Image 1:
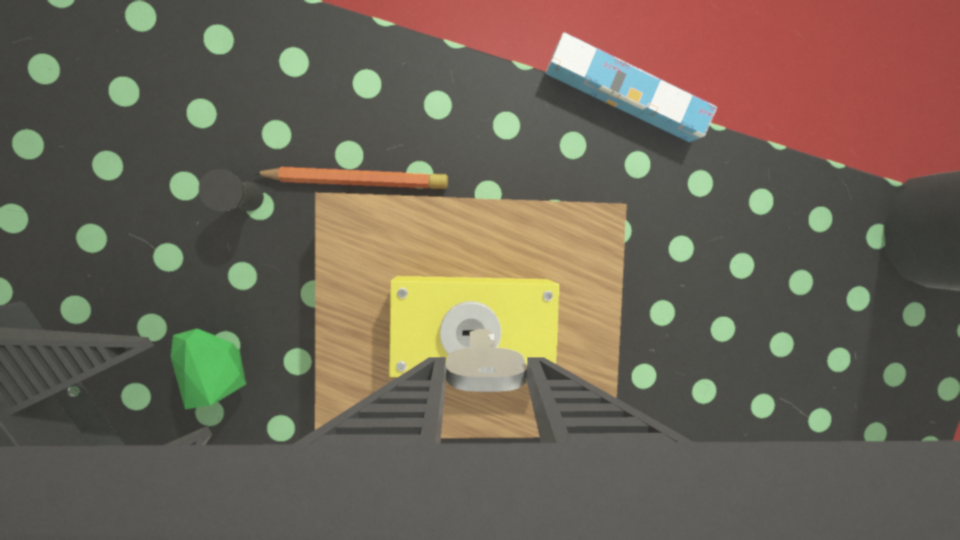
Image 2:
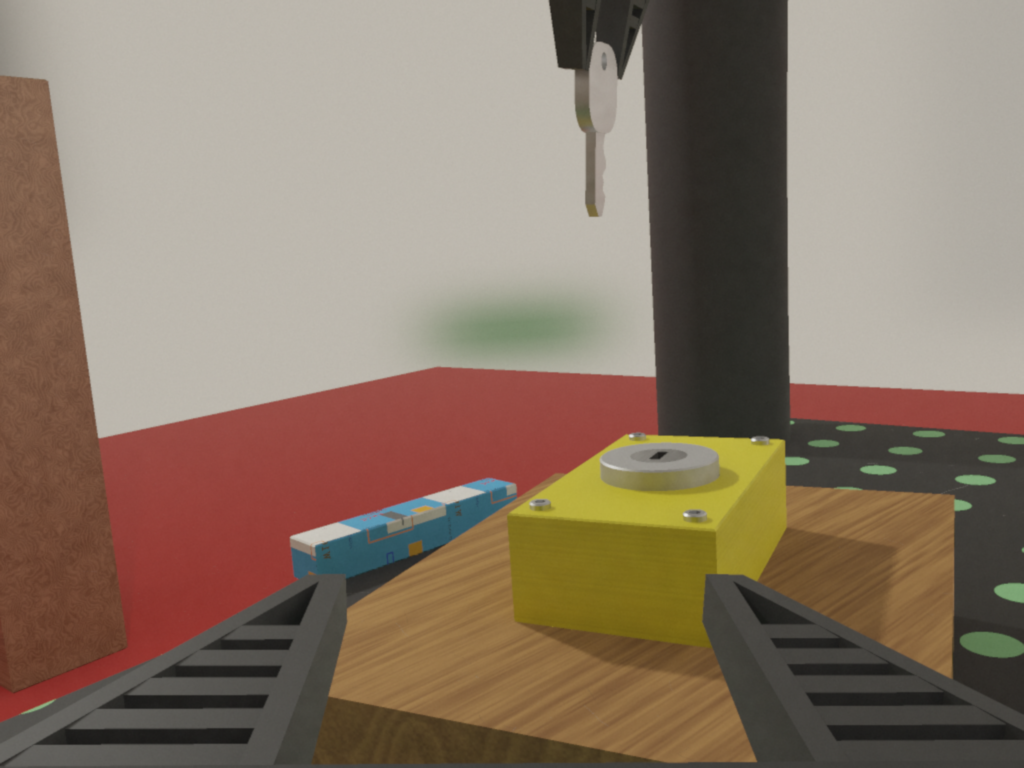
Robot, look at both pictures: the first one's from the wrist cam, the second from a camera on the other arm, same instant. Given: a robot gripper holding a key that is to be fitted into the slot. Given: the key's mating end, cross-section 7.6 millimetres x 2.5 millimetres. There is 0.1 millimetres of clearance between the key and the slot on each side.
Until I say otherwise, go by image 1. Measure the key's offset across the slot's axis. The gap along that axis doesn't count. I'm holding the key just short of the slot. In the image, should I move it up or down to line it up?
down

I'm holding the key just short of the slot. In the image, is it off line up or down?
up

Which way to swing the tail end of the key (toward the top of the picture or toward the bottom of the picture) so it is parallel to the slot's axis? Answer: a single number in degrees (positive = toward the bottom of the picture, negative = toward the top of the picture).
-5

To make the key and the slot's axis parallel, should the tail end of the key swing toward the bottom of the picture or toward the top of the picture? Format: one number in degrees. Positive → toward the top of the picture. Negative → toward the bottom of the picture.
5

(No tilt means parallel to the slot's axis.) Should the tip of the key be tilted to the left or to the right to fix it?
The tip should be tilted to the left.
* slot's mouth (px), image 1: [470, 333]
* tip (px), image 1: [482, 332]
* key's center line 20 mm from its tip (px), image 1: [484, 354]
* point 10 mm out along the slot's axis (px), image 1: [472, 338]
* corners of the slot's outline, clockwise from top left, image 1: [462, 330], [479, 330], [479, 336], [462, 335]
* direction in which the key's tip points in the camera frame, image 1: [-0.03, -0.15, 0.99]
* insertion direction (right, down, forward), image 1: [-0.07, -0.07, 0.99]
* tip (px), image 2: [595, 216]
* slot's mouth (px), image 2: [658, 455]
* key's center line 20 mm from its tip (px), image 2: [596, 129]
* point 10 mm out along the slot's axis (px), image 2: [656, 414]
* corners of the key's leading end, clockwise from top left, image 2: [588, 216], [592, 216], [602, 216], [598, 217]
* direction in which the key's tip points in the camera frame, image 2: [0.01, 0.97, 0.23]
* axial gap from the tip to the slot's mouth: 57.5 mm
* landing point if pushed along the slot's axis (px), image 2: [608, 453]
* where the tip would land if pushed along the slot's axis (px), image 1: [472, 305]
